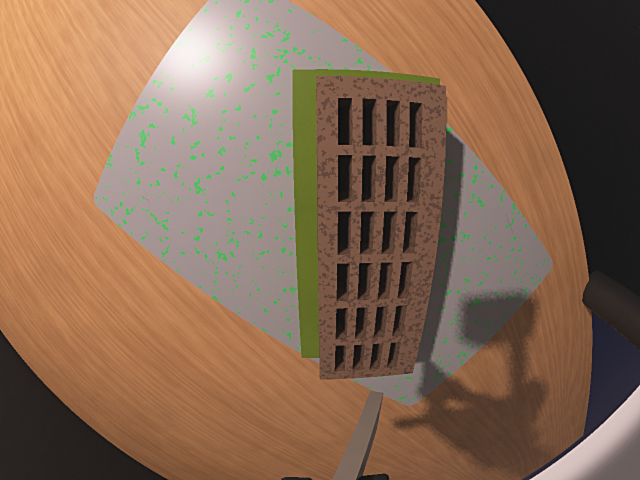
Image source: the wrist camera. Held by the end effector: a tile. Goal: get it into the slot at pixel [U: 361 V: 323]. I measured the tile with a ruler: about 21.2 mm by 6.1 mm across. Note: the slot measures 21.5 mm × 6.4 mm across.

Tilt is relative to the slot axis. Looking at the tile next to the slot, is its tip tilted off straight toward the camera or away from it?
Its tip is tilted off away from the camera.
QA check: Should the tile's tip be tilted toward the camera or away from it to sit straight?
The tip should be tilted 26.3° toward the camera.
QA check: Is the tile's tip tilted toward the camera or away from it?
The tip is tilted 26.3° away from the camera.
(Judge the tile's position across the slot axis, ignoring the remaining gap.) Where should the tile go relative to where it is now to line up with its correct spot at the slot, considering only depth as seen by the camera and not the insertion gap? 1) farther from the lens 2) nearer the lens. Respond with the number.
2
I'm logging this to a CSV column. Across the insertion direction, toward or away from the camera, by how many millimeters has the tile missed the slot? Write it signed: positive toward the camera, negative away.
-16.1
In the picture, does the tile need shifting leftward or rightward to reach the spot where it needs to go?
It needs shifting rightward.
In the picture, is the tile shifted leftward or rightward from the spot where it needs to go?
It's shifted leftward.
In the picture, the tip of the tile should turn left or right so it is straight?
left
